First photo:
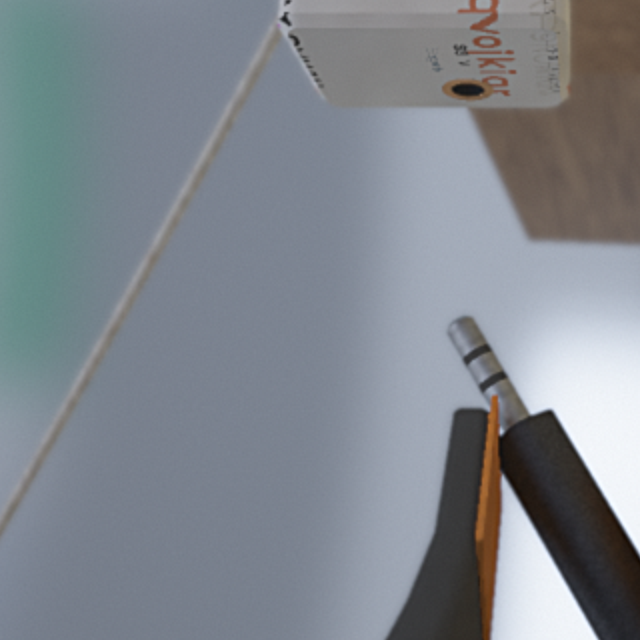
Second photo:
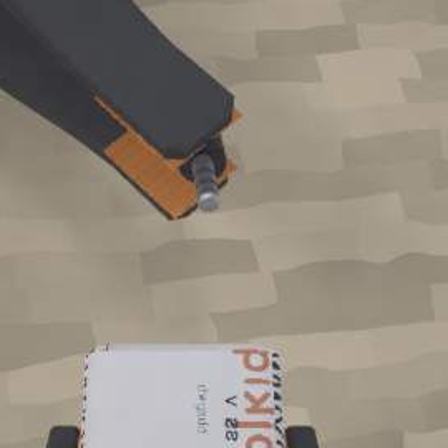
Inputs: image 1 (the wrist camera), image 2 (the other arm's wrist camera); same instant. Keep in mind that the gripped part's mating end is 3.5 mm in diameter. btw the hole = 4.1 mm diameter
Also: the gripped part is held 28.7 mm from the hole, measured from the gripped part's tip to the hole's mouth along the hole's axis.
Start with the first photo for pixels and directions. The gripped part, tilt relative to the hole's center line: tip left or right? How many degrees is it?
left, 31°
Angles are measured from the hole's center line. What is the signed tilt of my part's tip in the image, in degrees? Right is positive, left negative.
-31°
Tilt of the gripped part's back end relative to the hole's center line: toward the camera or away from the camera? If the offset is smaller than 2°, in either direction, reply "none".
toward
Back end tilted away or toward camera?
toward
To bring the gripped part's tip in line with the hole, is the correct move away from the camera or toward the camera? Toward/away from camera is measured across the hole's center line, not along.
away
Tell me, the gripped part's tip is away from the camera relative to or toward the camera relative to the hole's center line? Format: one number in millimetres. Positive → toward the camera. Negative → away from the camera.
1.1
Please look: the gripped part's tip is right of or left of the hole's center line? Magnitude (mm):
left, 0.2 mm
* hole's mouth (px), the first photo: (467, 89)
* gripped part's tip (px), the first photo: (457, 321)
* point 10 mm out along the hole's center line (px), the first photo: (465, 167)
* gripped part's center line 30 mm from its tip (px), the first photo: (599, 563)
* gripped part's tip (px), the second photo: (209, 204)
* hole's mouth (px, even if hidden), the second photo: (219, 387)
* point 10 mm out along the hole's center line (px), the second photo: (218, 319)
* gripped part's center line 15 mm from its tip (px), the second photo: (201, 159)
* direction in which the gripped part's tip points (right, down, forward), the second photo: [0.06, 0.54, -0.84]
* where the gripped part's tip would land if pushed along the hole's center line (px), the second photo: (212, 386)
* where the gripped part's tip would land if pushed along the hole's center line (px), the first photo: (466, 85)
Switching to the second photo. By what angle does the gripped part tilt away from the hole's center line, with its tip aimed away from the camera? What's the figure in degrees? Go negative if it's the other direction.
-31
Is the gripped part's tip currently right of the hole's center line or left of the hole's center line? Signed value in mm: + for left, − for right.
1.1
